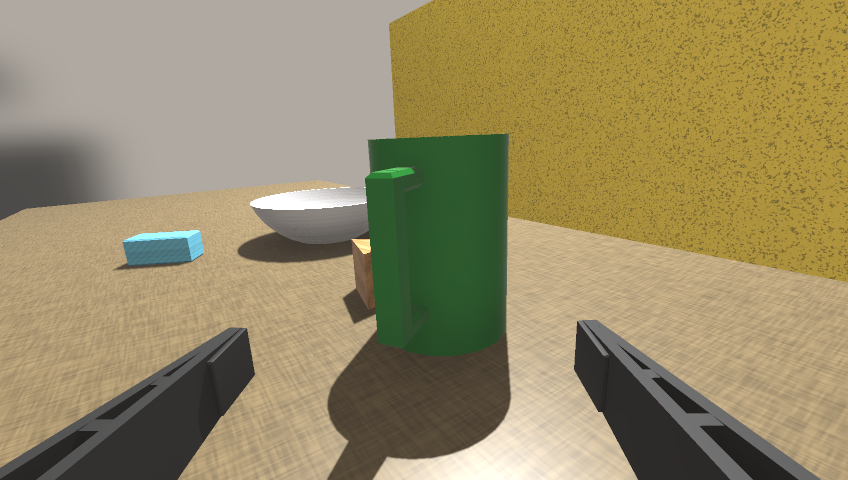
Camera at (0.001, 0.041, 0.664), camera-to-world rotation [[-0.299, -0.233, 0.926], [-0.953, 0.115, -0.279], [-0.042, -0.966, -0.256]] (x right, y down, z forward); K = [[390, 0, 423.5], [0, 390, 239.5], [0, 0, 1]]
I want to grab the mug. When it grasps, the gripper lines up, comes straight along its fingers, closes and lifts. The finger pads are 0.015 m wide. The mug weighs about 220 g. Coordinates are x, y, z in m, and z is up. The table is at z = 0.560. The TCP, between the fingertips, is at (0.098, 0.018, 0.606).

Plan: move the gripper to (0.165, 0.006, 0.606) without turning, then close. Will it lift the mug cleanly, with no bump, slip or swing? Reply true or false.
true

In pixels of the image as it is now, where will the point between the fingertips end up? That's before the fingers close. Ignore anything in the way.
(395, 270)
